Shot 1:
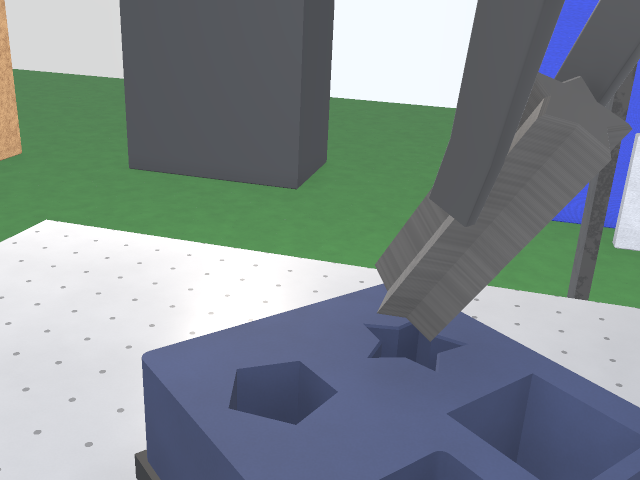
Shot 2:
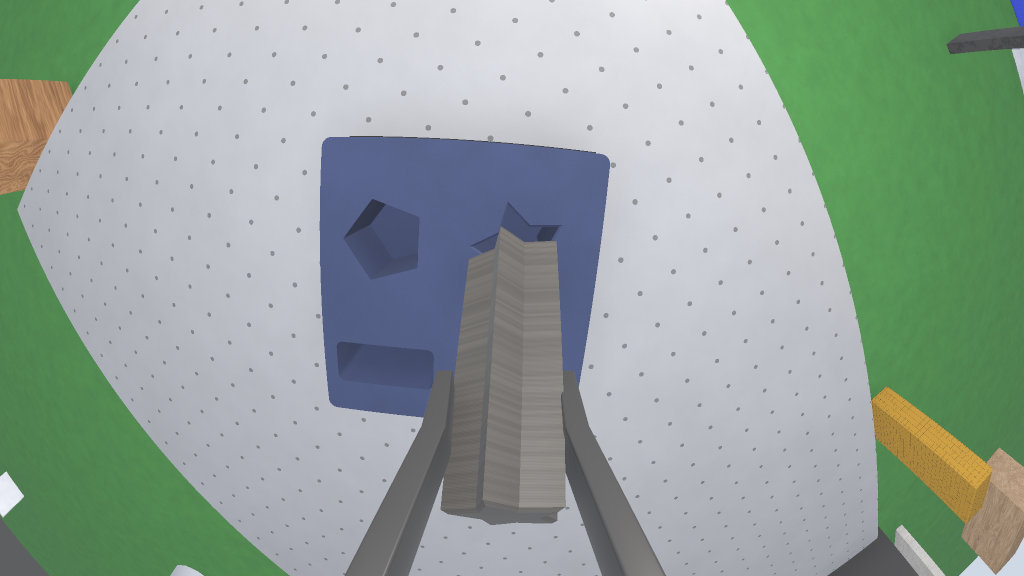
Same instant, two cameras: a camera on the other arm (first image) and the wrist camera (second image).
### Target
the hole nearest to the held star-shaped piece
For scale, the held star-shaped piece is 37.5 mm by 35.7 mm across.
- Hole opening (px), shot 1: (411, 341)
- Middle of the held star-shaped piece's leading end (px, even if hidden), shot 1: (410, 299)
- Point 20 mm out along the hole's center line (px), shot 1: (416, 297)
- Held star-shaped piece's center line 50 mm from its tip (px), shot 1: (478, 221)
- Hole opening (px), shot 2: (519, 250)
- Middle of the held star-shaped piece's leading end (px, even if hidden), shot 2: (516, 257)
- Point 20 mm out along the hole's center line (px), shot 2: (521, 260)
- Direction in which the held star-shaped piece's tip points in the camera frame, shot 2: [0.04, -0.77, 0.63]
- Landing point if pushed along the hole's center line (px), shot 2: (514, 248)
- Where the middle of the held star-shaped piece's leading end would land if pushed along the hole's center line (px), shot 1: (406, 342)
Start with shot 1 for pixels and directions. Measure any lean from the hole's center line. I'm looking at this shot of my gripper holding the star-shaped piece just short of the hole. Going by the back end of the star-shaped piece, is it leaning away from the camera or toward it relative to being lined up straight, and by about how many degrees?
Toward the camera, 25°
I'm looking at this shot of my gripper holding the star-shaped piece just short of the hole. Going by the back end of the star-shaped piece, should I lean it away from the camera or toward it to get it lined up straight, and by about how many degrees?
Away from the camera, 25°
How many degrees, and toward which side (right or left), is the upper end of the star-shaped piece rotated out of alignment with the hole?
24° to the right
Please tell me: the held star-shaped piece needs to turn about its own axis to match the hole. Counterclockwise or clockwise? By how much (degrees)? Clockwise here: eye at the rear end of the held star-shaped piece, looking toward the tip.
Clockwise, 5°
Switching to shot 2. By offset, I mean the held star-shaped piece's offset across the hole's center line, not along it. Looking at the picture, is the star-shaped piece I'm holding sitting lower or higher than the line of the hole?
higher
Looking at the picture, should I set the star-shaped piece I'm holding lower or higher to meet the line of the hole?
lower
